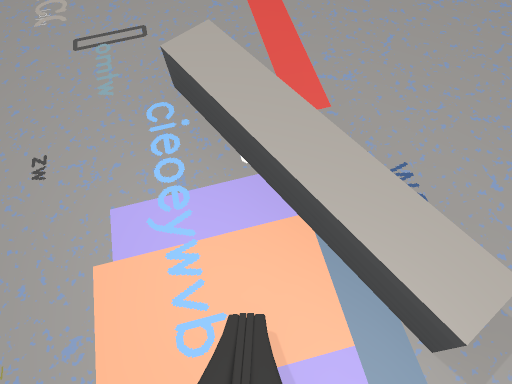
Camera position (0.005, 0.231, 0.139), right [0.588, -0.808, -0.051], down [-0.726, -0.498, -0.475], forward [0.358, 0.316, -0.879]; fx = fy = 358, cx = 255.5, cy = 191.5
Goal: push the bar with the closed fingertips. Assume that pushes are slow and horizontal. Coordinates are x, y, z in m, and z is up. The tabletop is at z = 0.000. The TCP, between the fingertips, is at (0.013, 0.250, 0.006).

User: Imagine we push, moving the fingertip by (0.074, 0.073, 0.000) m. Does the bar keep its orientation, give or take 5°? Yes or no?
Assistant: No

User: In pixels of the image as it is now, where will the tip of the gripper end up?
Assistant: (218, 106)

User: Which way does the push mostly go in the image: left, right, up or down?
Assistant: up

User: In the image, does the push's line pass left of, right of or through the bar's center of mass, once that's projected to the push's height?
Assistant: Left of it
